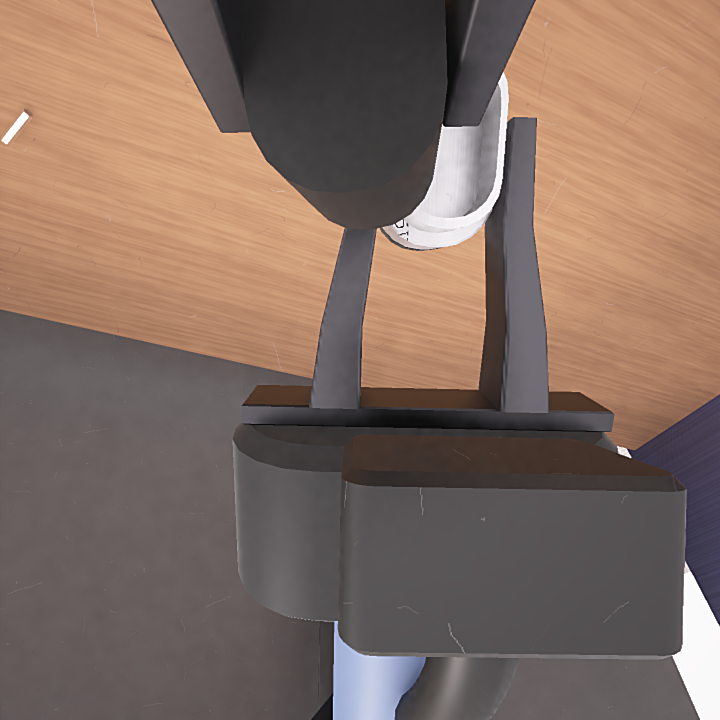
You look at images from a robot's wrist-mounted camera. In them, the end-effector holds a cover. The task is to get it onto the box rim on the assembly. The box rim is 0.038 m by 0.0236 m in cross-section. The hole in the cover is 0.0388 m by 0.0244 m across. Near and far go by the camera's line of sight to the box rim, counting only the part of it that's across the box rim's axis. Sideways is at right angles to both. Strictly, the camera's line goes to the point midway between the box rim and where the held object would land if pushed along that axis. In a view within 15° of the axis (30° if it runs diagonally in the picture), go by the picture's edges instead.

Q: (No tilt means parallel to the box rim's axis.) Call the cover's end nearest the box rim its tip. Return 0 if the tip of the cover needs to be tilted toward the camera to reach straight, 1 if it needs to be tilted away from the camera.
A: 1
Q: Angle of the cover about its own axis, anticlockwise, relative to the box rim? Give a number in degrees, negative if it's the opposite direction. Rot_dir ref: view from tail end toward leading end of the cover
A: 4
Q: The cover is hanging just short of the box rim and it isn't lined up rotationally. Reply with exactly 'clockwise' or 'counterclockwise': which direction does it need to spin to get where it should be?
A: clockwise
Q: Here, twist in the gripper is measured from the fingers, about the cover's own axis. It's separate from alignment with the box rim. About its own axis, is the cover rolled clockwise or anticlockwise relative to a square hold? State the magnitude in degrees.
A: anticlockwise, 1 deg
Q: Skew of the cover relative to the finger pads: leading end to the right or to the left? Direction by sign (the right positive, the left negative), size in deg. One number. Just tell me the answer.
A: 7
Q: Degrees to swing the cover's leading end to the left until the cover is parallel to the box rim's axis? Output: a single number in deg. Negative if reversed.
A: 9
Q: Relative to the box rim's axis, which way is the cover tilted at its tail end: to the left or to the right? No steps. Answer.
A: left
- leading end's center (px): [364, 122]
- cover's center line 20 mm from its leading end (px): [351, 71]
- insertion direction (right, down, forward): [-0.01, -0.21, 0.98]
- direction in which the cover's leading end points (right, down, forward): [0.12, -0.13, 0.99]
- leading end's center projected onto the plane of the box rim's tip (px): [363, 135]
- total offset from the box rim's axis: 19.8 mm
